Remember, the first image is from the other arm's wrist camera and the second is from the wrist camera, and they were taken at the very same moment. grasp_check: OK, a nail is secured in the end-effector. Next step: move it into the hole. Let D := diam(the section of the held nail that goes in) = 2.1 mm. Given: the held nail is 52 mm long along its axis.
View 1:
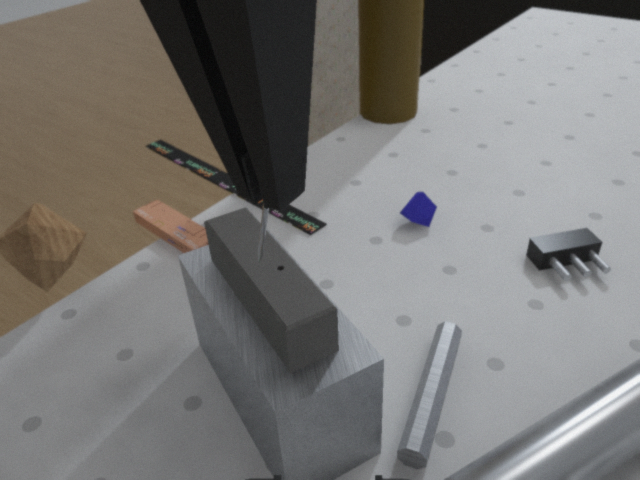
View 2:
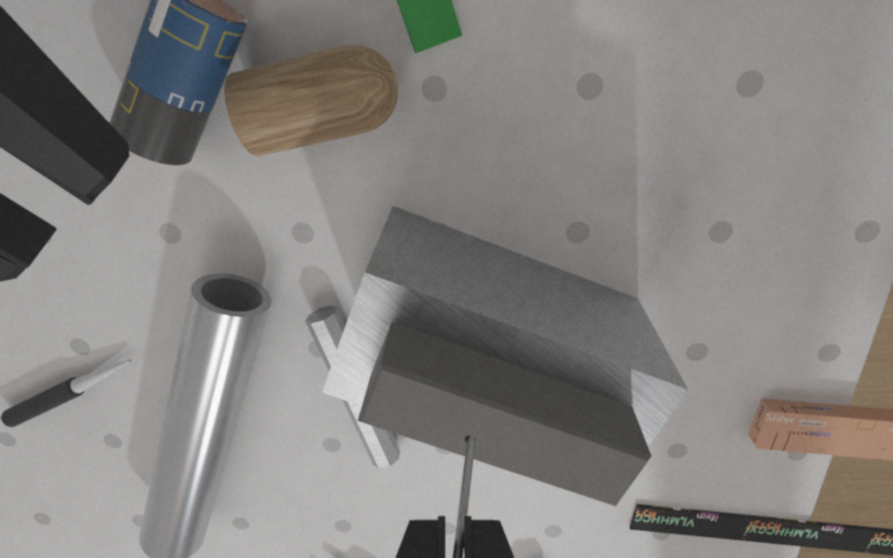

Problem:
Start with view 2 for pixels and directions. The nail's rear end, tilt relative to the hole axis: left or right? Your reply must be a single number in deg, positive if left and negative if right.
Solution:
5
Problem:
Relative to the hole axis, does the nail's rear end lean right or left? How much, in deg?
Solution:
Left, 5°
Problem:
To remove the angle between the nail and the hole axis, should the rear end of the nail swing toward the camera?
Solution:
Yes
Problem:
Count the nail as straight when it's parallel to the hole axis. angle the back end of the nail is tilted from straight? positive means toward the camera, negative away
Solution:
-12°
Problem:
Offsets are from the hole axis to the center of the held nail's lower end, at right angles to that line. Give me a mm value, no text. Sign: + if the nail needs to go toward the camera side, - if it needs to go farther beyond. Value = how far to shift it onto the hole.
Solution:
-9.6
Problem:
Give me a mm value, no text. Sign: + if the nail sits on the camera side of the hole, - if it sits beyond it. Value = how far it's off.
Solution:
9.6
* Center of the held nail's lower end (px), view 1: x=259, y=262
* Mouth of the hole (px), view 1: x=280, y=267
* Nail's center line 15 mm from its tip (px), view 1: x=263, y=225
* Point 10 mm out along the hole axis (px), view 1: x=278, y=246
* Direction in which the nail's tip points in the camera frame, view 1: [-0.15, 0.86, 0.49]
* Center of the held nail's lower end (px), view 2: x=472, y=433
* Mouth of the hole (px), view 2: x=469, y=439
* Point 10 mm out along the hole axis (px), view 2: x=469, y=466
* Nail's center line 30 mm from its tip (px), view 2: x=457, y=554
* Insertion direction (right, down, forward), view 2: [0.05, -0.43, 0.90]
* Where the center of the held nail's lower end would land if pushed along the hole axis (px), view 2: x=472, y=410
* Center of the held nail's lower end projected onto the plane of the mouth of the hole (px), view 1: x=261, y=281
